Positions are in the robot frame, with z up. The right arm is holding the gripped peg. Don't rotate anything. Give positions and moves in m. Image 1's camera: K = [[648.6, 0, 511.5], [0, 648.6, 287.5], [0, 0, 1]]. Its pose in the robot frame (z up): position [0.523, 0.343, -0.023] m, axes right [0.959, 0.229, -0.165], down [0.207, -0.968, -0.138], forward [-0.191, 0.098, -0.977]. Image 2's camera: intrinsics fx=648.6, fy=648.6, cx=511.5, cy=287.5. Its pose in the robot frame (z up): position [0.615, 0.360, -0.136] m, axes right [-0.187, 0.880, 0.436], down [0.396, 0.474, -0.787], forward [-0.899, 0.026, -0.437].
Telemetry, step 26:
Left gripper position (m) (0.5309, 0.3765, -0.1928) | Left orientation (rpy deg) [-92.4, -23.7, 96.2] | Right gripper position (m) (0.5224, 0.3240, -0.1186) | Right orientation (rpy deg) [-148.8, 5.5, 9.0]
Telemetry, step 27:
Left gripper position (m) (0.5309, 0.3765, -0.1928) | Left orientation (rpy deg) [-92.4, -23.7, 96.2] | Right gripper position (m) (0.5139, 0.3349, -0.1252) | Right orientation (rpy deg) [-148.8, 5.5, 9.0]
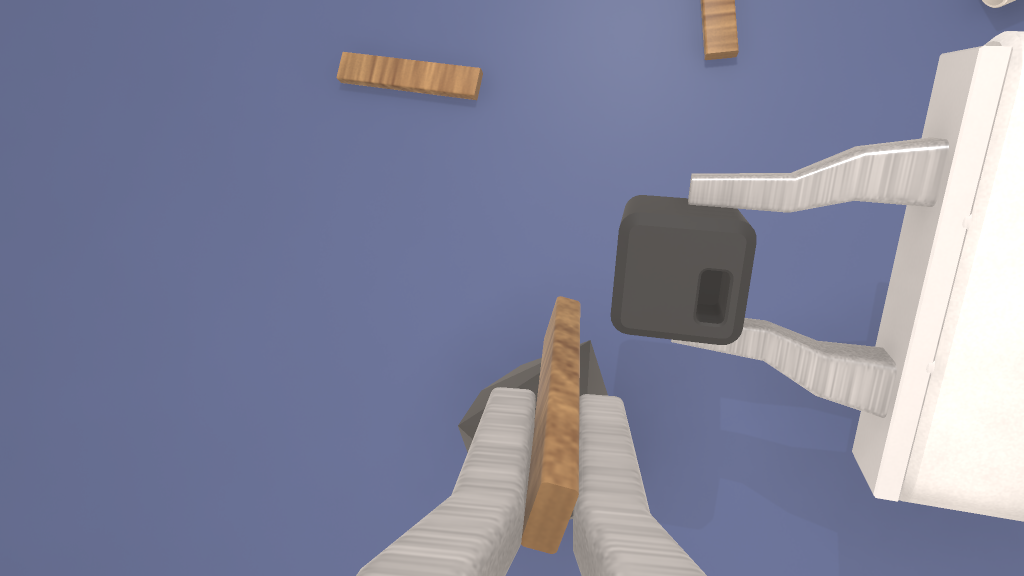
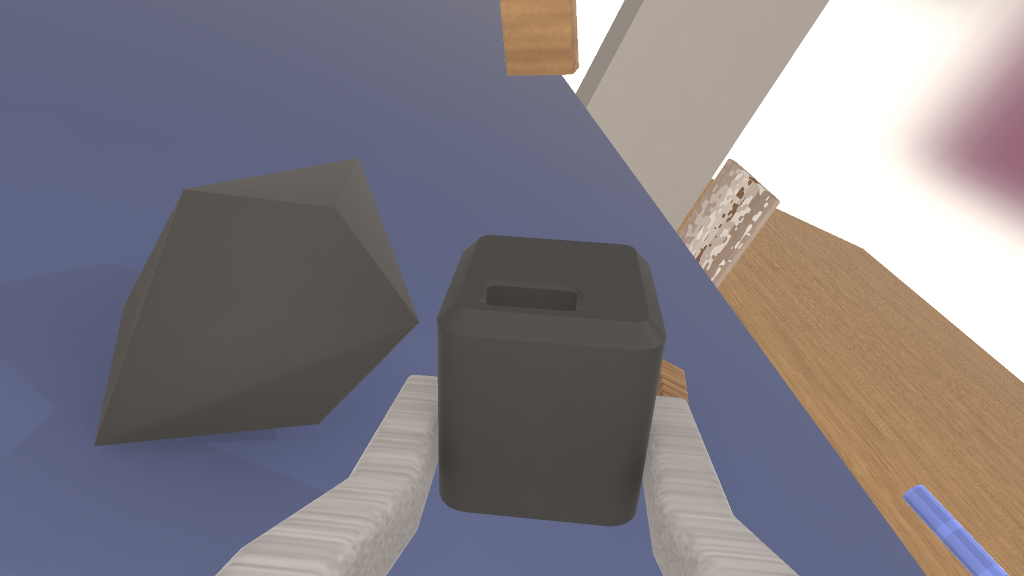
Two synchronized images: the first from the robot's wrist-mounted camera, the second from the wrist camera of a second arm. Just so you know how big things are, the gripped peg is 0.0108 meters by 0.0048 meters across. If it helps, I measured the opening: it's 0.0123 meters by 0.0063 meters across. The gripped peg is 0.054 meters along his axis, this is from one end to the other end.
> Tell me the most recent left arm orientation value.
[-92.4, -23.7, 96.2]
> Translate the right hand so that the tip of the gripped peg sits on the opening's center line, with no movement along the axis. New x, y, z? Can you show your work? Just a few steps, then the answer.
Now at (0.5139, 0.3349, -0.1252)
Move by (0.0305, 0.0046, 0.0007)
x: 0.5139 + 0.0305 = 0.5444
y: 0.3349 + 0.0046 = 0.3395
z: -0.1252 + 0.0007 = -0.1245
Answer: (0.5444, 0.3395, -0.1245)
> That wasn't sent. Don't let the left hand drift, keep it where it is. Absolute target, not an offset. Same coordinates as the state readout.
(0.5309, 0.3765, -0.1928)
